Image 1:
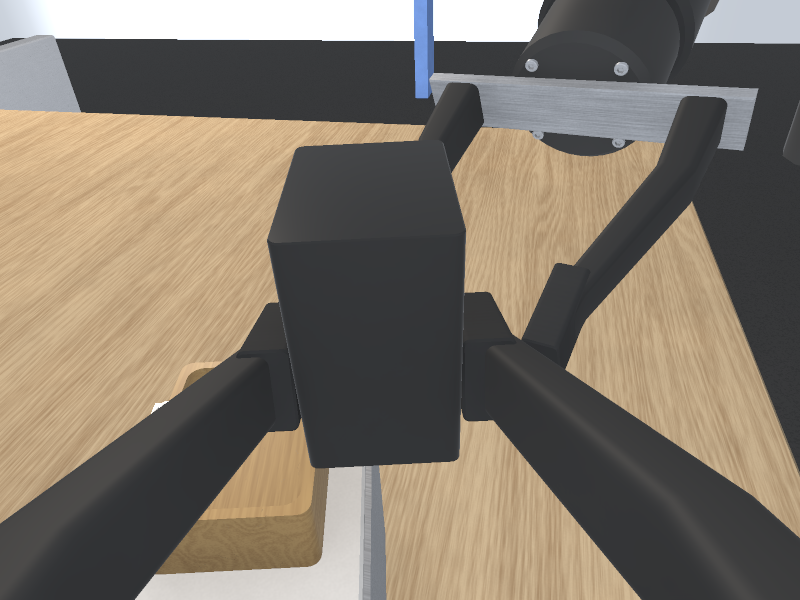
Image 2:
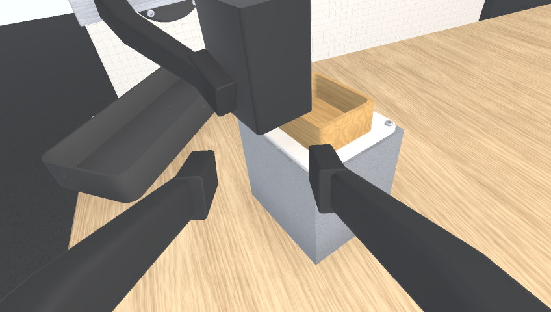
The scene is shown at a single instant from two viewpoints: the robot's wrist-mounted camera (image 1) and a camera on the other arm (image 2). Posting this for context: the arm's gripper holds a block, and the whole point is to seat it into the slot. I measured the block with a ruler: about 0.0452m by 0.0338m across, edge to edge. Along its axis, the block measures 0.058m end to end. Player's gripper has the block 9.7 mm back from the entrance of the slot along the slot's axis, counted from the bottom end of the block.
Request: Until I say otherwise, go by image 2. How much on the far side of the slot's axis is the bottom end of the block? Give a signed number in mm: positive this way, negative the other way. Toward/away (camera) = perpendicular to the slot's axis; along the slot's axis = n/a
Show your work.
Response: Image 2: bottom at [262, 105], slot at [317, 95]
Image 1: bottom at [384, 394], slot at [238, 427]
Let g be the gap along the axis, d the offset away from image 2's camera, and s the offset to the right in image 2
s ≈ -32.0 mm
In image 2 it looks -4.5 mm out along the axis: 0.86 g + 0.5 d + 0.05 s = -4.5
In image 1 it looks 36.2 mm across the axis (right is positive): -0.85 d - 0.53 s = 36.2
Solving: g = 9.8 mm, d = -22.6 mm
So: -22.6

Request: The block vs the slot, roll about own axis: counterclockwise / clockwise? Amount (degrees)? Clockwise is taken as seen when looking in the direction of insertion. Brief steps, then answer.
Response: Across its bottom, its midline runs from [235, 117] to [287, 94]
Matched to the slot, that would run from [235, 117] to [287, 94]
So it's rolled about 0°
So: 0°
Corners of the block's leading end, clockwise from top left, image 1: [324, 341], [442, 335], [460, 462], [309, 469]
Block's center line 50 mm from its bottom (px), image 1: [370, 218]
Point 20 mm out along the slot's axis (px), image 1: [221, 371]
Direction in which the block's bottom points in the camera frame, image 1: [0.04, 0.82, 0.58]
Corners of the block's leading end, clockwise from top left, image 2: [216, 100], [265, 80], [313, 110], [259, 136]
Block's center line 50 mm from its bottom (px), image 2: [250, 8]
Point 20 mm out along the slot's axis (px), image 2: [317, 65]
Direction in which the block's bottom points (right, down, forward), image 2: [0.09, 0.77, 0.63]
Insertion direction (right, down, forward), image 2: [0.09, 0.77, 0.63]
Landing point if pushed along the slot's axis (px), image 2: [264, 120]
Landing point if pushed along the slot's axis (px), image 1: [386, 420]

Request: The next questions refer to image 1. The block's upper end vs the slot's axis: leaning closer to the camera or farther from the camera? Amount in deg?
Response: 0°
